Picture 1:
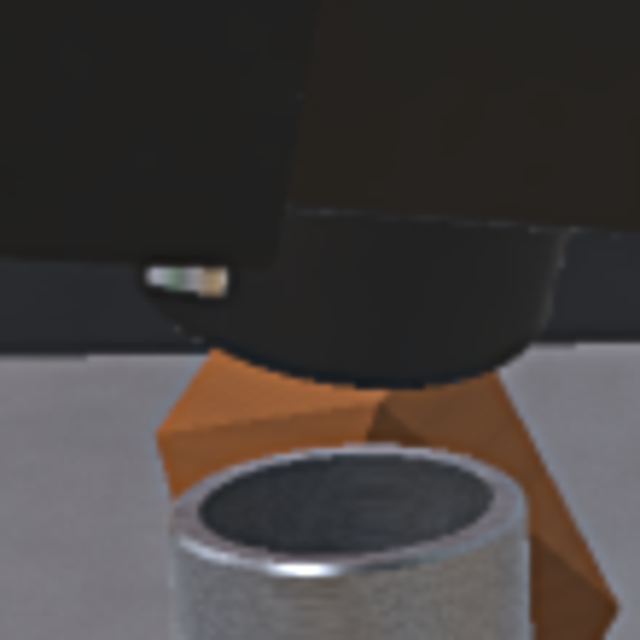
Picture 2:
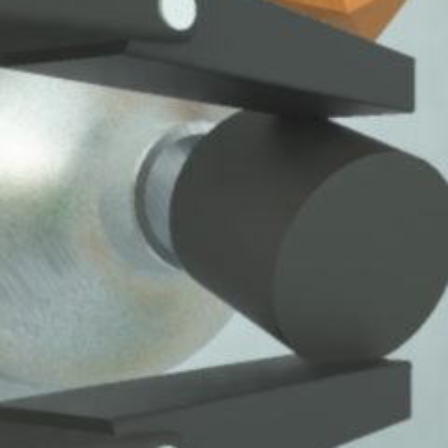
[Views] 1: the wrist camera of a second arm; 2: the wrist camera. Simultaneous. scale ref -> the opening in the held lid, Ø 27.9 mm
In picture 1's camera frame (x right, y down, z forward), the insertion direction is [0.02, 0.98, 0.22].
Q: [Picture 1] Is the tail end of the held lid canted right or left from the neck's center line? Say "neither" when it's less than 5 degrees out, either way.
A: Right
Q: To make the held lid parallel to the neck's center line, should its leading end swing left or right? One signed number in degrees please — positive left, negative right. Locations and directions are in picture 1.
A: -12
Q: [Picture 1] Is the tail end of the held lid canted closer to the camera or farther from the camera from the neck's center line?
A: Closer
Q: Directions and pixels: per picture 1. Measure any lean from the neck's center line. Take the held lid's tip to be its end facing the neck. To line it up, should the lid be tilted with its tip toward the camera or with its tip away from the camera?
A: Tilt it 14° with its tip toward the camera.
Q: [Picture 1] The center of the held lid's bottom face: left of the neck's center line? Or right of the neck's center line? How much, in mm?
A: 0.0 mm
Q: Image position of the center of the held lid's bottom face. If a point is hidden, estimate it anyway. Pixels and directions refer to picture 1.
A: (336, 272)
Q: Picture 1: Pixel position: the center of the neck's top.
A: (346, 503)
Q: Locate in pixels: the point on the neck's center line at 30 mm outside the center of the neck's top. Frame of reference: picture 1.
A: (329, 118)
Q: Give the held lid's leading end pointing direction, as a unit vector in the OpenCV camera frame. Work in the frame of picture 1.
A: [-0.20, 0.88, 0.42]
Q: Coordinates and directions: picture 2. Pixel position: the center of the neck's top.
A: (205, 197)
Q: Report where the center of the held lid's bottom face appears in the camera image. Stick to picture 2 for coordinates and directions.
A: (263, 200)
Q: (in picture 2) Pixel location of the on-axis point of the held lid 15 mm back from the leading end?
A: (316, 230)
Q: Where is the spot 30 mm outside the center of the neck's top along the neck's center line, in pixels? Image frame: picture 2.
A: (310, 193)
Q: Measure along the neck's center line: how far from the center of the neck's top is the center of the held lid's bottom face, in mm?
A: 18.5 mm
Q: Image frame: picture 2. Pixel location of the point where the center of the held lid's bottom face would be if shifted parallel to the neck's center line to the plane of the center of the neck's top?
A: (202, 203)
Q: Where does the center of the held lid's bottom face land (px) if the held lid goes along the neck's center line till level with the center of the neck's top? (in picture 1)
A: (347, 508)
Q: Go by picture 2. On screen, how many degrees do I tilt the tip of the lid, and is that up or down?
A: 18°, down
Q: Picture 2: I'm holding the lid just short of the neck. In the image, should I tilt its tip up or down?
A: Down
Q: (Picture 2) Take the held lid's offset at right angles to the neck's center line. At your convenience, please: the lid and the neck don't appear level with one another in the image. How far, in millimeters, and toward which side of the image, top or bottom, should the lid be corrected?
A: Toward the top, 0.9 mm
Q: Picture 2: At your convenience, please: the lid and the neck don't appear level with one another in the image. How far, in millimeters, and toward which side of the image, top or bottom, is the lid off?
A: Toward the bottom, 0.9 mm
